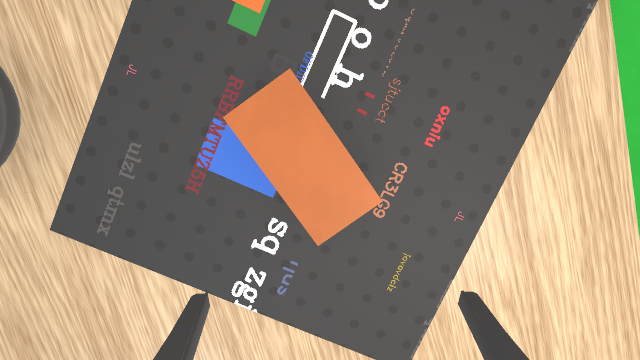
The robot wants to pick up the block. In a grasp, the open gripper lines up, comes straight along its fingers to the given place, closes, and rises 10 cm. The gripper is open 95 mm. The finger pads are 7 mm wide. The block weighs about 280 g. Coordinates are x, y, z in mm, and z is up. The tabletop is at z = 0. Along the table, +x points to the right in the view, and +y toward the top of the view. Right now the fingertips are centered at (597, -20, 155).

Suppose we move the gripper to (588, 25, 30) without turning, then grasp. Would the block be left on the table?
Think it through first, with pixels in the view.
Open fingertips: (242, 155) and (376, 156)
Their height above the table: 30 mm
Way in: clear.
The fingers overlap it by 36 mm from their tips.
Width at the pads: 70 mm
Once gripped, the pads press on it about 10° from head-on.
Weight: about 280 g
Center of mass: (305, 156)
The pads can hold that.
Answer: No.

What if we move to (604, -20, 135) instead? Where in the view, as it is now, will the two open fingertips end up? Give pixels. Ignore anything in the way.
(237, 276) and (454, 275)

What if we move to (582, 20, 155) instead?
(160, 193) and (423, 193)

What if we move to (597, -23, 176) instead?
(191, 338) and (485, 335)

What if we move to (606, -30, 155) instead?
(233, 323) and (479, 320)

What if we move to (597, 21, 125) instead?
(224, 180) and (435, 180)
